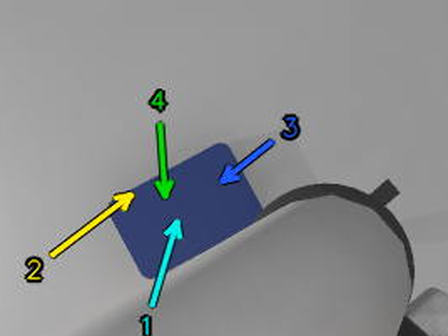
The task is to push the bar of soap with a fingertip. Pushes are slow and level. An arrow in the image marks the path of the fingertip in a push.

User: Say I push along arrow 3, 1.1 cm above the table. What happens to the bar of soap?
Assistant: It slides along with almost no turn.
